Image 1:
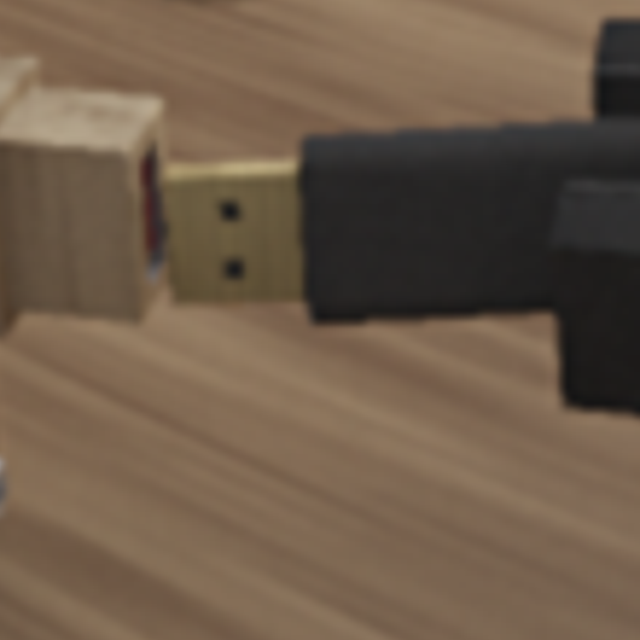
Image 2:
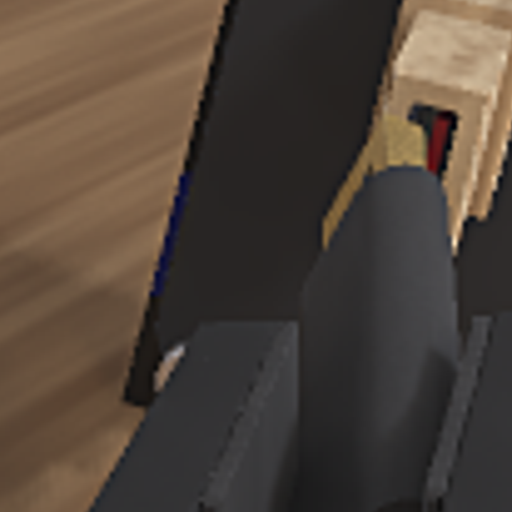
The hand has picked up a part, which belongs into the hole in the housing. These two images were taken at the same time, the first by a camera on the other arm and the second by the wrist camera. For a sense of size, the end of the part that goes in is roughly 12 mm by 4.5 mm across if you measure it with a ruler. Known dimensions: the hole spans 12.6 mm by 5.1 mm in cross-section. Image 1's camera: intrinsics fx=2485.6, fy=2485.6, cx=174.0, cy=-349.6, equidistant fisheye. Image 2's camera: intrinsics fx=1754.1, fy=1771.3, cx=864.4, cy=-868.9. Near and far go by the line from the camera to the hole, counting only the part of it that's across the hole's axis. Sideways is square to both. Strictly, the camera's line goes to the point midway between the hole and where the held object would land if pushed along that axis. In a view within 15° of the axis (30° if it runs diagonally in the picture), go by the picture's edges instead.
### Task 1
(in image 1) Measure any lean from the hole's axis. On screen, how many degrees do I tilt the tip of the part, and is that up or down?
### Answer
7°, up
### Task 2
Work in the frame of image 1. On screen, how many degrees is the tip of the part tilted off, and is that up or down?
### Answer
7°, down
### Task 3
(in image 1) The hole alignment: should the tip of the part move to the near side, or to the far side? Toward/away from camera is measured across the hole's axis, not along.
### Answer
Far side
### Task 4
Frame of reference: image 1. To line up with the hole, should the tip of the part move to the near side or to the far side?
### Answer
Far side
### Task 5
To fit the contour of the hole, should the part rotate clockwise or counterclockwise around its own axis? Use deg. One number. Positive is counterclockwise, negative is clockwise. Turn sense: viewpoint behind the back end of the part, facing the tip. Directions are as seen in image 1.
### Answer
+16
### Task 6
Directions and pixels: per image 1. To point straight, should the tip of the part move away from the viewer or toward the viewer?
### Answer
away
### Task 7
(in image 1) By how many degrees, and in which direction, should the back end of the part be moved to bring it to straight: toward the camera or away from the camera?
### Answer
12°, toward the camera
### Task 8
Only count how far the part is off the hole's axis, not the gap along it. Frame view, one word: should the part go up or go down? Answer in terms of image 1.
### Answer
up
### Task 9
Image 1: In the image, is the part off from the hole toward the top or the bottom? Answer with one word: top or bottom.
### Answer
bottom
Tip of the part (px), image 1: (169, 236)
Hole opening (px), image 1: (153, 211)
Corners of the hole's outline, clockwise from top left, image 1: (156, 137), (167, 257), (150, 284), (139, 163)
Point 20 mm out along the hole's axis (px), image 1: (367, 229)
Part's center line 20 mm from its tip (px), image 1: (394, 226)
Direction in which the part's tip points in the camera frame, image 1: [-0.99, 0.06, 0.08]
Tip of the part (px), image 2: (373, 174)
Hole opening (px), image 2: (420, 168)
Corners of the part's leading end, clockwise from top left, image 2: (384, 110), (424, 126), (362, 239), (321, 223)
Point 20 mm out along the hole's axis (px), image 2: (373, 291)
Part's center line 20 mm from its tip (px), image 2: (375, 308)
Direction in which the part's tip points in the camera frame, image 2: [-0.28, -0.02, 0.96]
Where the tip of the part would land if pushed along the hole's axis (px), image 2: (380, 159)
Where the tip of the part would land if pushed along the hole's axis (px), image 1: (138, 233)
